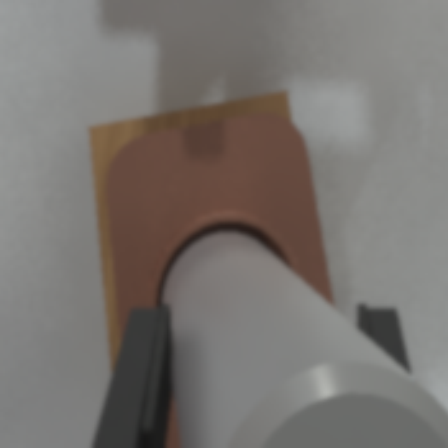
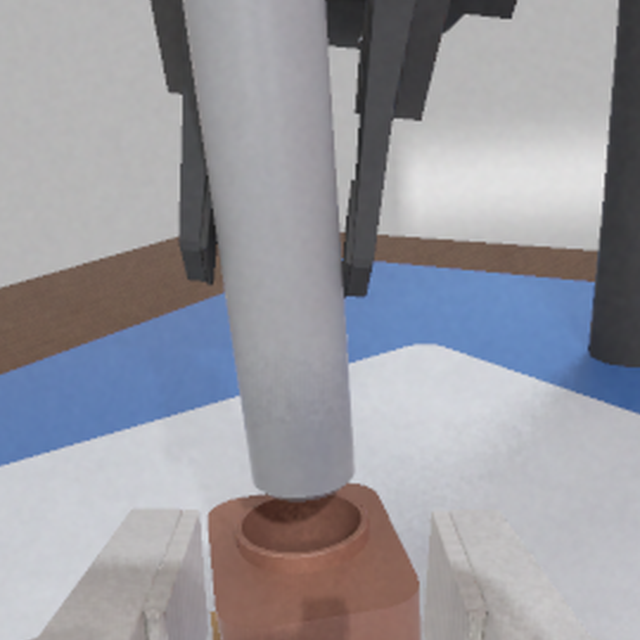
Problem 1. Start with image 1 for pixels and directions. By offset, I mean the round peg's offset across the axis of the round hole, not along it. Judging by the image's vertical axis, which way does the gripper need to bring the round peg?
Down
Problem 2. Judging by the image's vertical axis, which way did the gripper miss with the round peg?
Up
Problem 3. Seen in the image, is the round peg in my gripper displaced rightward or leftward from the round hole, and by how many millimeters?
Leftward, 2 mm
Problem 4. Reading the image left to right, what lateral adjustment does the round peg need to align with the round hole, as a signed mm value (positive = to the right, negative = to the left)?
+2 mm
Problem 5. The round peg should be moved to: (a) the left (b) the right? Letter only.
b
